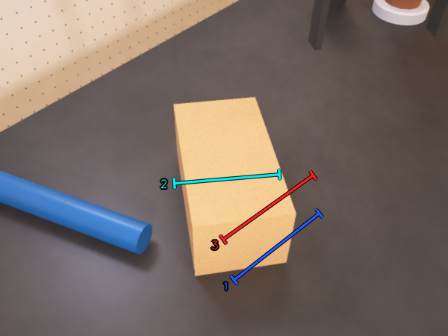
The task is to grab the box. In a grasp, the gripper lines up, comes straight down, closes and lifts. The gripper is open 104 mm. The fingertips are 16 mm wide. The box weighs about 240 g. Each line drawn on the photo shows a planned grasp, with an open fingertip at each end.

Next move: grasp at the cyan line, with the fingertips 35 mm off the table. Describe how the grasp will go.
It's held firmly, and lifts cleanly.
